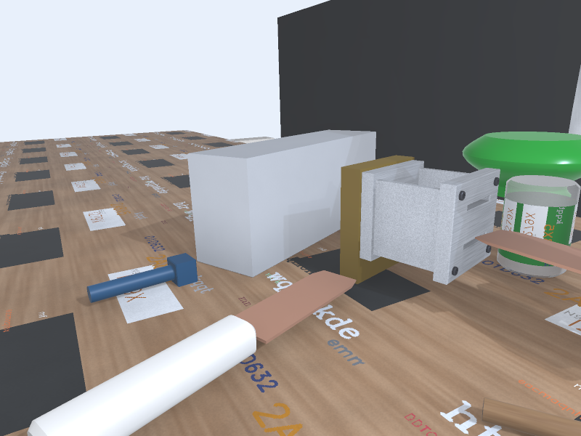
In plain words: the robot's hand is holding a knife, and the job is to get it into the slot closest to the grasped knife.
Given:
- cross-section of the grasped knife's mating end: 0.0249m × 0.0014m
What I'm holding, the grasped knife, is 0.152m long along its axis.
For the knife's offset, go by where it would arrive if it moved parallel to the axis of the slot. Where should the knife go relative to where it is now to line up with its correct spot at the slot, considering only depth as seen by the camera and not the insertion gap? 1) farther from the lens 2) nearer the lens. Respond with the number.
2
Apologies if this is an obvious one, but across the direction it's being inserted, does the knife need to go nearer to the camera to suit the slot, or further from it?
nearer
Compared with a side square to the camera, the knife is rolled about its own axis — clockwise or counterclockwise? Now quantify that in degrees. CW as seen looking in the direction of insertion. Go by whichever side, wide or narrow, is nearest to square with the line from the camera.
20 degrees counterclockwise
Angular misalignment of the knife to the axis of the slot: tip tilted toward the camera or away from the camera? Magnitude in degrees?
12 degrees away
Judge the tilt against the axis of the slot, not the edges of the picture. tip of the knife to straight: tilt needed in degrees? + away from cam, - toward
-12°
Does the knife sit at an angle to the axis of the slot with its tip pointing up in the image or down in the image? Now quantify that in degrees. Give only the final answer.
4 degrees up
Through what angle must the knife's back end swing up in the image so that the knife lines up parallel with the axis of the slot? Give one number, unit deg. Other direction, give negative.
4
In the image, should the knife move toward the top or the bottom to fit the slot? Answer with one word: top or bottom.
bottom
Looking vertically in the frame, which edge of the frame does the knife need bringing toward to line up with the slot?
The bottom edge
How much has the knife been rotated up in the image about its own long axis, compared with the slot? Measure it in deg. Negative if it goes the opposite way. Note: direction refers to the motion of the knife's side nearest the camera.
0
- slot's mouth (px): [475, 241]
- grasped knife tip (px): [488, 233]
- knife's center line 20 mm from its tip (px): [527, 245]
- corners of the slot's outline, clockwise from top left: [463, 245], [486, 232], [485, 237], [463, 250]
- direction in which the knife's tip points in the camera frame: [-0.53, -0.23, 0.81]
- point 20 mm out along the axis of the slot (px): [517, 250]
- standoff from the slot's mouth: 4.1 mm
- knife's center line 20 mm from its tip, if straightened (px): [531, 243]
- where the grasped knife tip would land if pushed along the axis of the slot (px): [479, 232]
